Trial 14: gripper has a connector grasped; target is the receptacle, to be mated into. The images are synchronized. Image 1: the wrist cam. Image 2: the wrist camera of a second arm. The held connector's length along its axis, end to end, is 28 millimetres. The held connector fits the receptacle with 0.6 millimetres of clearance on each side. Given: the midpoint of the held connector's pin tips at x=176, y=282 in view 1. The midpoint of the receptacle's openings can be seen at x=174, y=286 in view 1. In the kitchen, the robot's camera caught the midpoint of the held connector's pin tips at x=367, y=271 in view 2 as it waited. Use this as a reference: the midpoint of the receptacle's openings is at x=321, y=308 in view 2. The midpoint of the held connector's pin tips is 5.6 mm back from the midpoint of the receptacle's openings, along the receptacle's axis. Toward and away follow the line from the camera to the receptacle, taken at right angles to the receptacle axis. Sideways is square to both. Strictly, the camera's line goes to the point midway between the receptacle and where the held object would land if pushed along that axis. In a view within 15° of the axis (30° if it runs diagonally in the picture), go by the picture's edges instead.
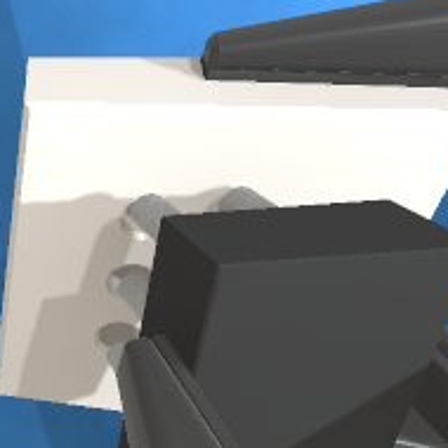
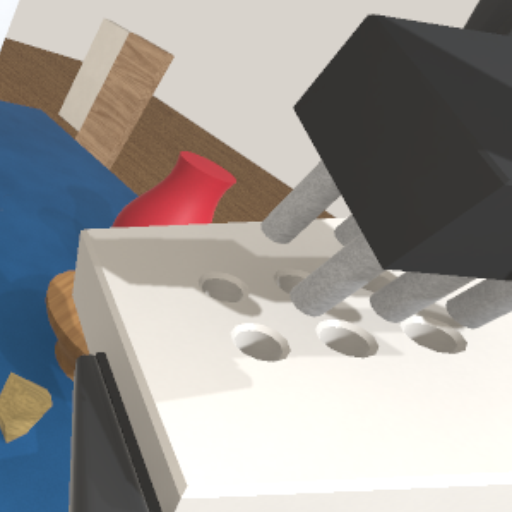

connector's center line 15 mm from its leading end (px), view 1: x=234, y=340
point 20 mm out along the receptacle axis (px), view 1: x=191, y=380
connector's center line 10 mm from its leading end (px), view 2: x=430, y=226
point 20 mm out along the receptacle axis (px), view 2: x=387, y=187
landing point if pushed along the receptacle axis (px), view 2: x=350, y=301
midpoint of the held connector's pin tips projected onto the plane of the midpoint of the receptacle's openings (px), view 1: x=171, y=259
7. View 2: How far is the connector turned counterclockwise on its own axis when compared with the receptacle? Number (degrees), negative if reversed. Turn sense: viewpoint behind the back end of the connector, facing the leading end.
0
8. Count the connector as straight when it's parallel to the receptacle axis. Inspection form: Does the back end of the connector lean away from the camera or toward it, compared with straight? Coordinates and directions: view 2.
The back end leans 6° toward the camera.
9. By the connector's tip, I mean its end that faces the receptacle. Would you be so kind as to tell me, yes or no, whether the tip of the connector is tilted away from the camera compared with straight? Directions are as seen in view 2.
Yes
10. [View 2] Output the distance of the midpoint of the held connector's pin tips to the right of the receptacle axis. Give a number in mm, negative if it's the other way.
2.6
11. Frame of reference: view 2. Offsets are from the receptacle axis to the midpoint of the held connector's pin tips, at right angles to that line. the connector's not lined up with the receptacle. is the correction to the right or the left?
to the left
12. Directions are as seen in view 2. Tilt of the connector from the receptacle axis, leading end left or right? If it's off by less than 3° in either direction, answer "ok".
left
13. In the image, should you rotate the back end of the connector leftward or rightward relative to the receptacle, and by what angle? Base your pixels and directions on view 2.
Leftward, 19°
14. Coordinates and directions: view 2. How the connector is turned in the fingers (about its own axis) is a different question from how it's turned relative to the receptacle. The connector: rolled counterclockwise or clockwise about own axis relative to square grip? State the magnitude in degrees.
0°
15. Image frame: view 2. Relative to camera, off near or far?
Far
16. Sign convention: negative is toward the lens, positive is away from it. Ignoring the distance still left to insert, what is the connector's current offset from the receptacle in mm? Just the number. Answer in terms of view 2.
4.5
